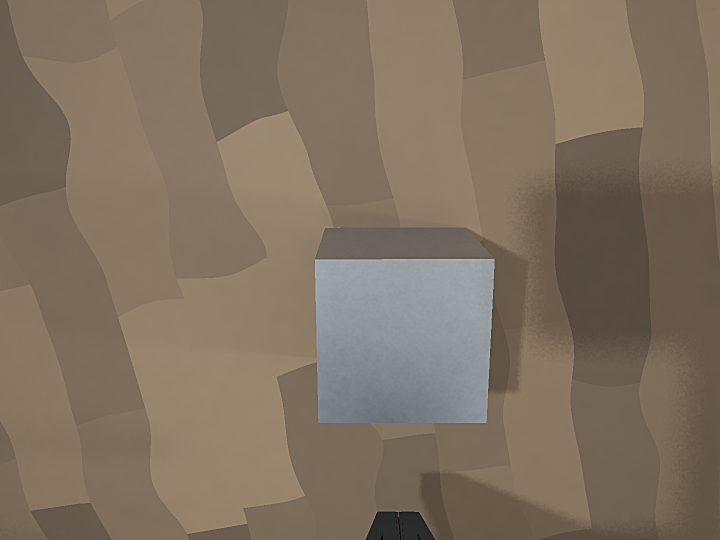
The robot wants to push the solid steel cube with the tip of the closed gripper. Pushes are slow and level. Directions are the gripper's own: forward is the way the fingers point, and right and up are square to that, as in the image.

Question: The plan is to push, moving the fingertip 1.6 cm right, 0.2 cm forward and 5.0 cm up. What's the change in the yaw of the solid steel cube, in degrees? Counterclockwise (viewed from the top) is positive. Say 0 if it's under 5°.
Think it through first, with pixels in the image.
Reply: The push goes from (397, 525) to (471, 340).
In the image, it goes mostly up.
The center of mass is at (398, 316). Projected to the push's height, it's at (401, 334).
The push's line passes right of the center of mass.
Pushing up, right of the center of mass, turns it counterclockwise.
Answer: 31

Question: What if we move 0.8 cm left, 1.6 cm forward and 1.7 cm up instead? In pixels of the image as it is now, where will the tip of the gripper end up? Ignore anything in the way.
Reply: (366, 431)

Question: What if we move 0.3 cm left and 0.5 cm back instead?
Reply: (387, 538)
